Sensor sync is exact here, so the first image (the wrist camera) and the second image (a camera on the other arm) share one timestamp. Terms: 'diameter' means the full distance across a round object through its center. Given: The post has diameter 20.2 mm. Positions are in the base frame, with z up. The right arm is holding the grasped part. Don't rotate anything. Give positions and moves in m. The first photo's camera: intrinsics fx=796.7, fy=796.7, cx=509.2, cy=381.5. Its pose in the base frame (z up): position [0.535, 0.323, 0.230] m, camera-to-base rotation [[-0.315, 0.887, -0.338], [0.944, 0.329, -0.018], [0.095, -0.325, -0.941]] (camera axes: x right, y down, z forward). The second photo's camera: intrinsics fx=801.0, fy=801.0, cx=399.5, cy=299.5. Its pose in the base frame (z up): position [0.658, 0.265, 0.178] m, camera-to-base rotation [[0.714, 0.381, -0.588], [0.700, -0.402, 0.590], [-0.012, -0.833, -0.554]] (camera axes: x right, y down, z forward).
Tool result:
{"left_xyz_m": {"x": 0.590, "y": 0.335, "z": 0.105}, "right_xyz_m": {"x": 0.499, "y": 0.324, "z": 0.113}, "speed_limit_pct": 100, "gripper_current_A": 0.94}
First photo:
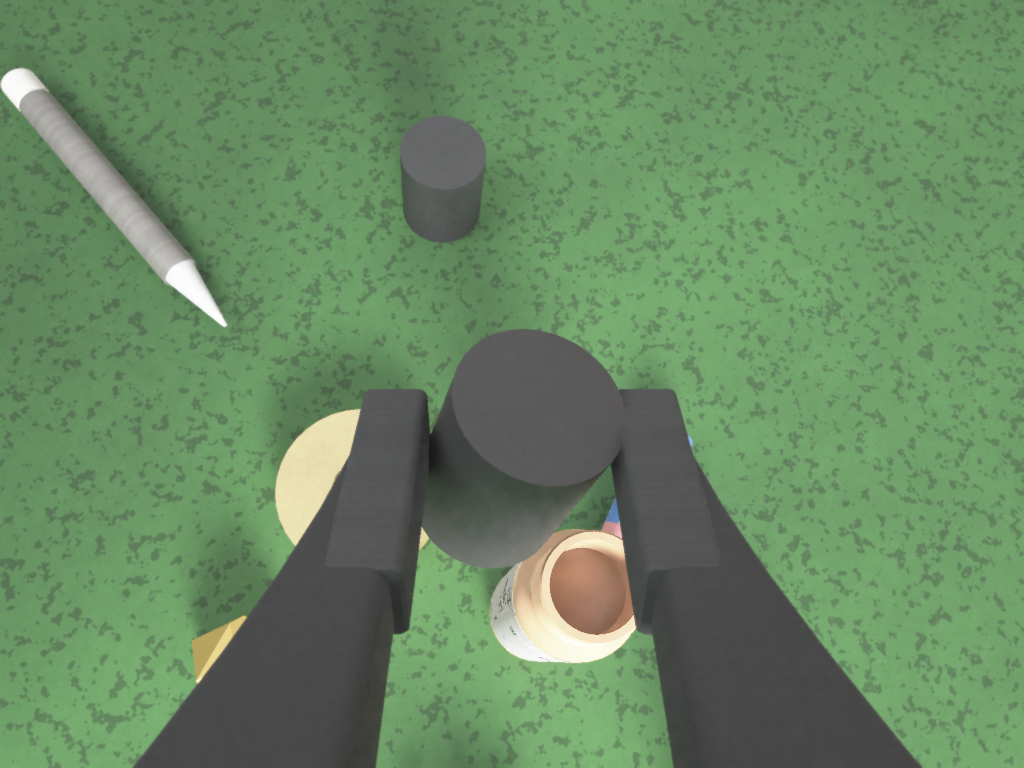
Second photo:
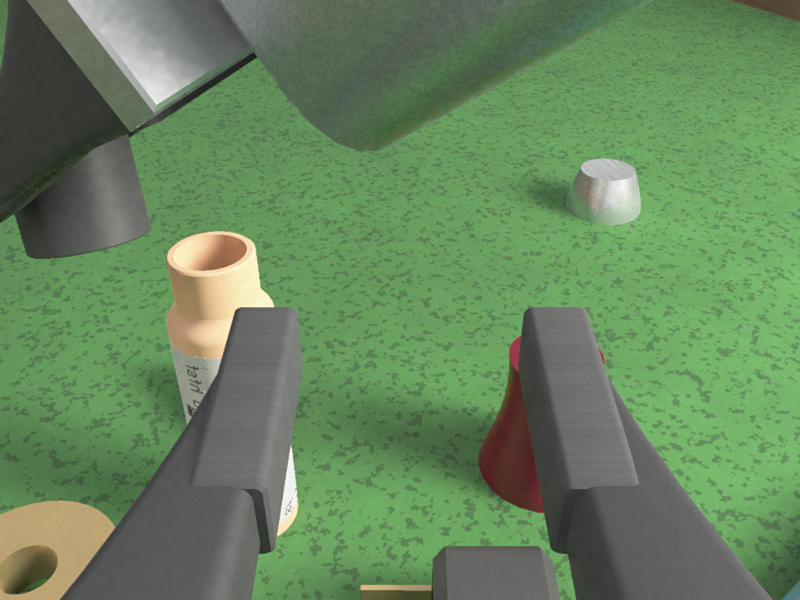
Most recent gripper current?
0.94 A
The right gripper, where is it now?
{"x": 0.499, "y": 0.324, "z": 0.113}
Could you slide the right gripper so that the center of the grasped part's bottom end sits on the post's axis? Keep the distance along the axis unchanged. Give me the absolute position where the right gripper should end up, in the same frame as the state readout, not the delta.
{"x": 0.506, "y": 0.348, "z": 0.113}
